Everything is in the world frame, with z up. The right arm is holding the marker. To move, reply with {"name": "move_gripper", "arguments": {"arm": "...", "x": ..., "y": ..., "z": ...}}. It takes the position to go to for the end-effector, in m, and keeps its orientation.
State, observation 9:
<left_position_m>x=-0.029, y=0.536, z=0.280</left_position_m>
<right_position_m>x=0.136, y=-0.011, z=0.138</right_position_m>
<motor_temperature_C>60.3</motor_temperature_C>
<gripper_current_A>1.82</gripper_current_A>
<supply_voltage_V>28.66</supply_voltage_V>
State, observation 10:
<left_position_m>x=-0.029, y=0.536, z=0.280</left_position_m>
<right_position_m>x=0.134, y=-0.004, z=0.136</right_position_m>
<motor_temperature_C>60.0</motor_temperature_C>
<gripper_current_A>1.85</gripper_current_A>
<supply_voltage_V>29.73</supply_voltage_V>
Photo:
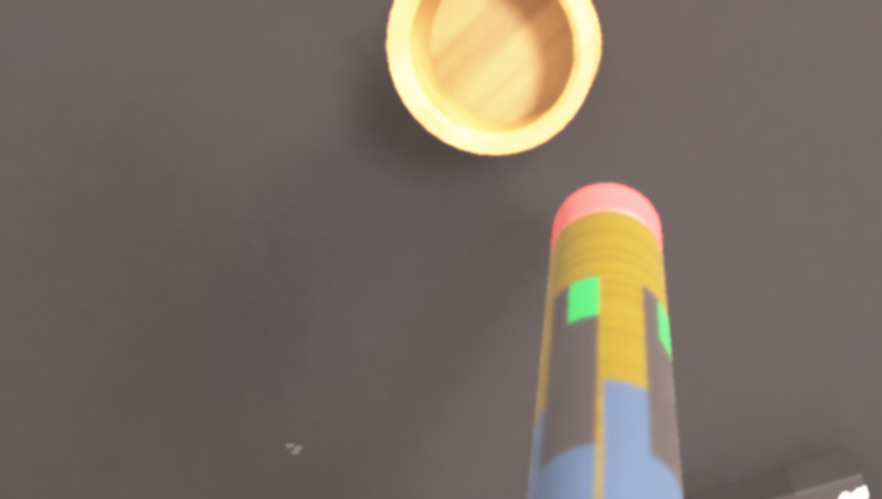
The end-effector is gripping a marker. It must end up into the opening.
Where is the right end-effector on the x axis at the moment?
0.134

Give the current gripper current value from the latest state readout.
1.85 A

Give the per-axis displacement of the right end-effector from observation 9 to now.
x=-0.002, y=0.007, z=-0.002

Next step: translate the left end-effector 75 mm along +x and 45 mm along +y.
{"name": "move_gripper", "arguments": {"arm": "left", "x": 0.046, "y": 0.581, "z": 0.280}}
